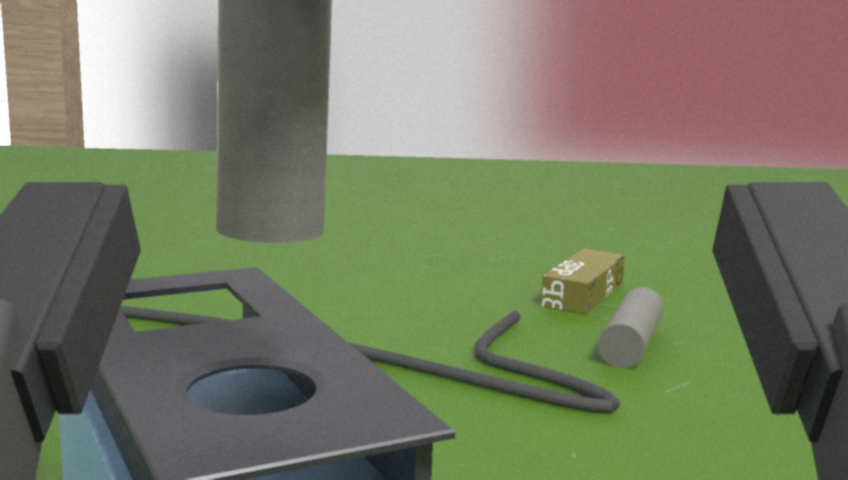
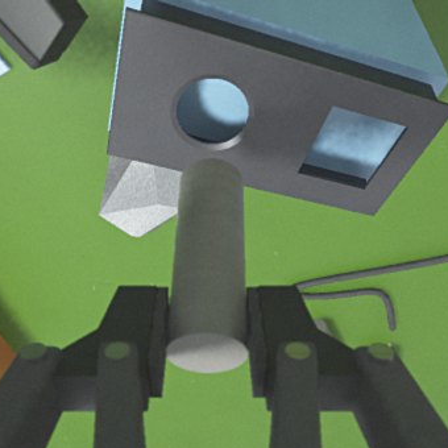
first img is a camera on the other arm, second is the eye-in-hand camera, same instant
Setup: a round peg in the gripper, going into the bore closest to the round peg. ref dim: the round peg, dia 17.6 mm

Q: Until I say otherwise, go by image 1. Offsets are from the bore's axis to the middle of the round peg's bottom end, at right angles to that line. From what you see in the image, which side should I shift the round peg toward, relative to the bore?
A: The left
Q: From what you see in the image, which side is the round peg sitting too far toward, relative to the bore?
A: The right
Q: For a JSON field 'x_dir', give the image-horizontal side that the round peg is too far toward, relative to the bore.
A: right
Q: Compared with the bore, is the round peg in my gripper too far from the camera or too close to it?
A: It's too far from the camera.
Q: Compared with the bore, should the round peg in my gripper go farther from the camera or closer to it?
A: It should go closer to the camera.
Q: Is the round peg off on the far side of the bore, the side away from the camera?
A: Yes
